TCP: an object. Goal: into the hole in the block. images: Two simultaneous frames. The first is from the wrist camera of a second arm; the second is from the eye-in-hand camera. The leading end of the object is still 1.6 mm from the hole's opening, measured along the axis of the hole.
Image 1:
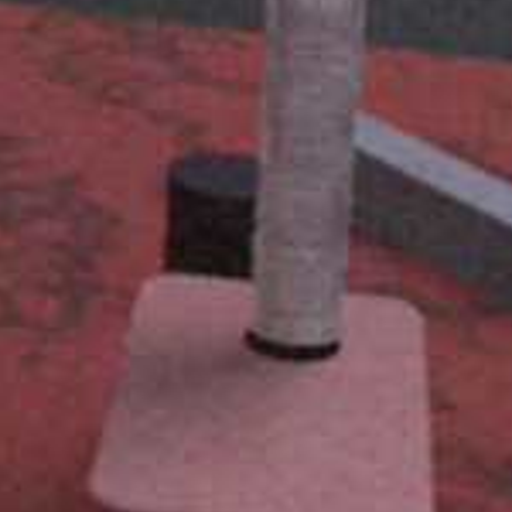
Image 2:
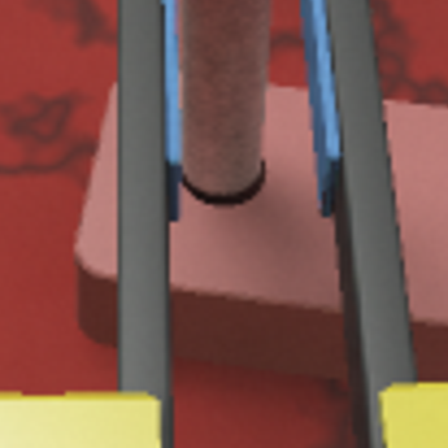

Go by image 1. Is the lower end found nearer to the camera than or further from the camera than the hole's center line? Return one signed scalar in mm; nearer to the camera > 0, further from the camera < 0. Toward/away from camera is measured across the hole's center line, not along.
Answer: -0.3
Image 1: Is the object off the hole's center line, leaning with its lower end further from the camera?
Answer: No
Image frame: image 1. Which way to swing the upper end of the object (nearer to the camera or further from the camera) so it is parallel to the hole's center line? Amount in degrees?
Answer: 2.2° nearer
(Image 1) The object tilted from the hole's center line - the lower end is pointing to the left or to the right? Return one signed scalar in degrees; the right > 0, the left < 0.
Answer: 0.9
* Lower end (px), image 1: [295, 328]
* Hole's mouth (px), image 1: [292, 342]
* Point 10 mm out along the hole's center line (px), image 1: [299, 256]
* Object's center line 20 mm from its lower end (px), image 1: [307, 149]
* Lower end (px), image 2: [221, 161]
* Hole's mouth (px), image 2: [222, 170]
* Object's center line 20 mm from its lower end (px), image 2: [224, 62]
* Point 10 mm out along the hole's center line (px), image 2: [227, 123]
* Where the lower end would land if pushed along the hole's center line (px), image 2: [220, 168]
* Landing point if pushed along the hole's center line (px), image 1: [294, 341]
